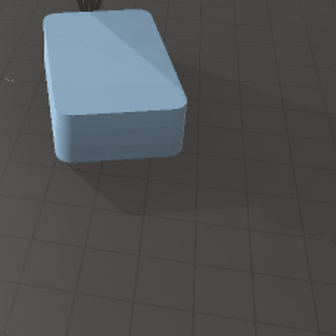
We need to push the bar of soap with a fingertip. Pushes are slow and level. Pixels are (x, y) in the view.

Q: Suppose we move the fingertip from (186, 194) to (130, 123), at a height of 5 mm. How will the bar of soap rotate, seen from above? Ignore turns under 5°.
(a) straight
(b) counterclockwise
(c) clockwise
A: a
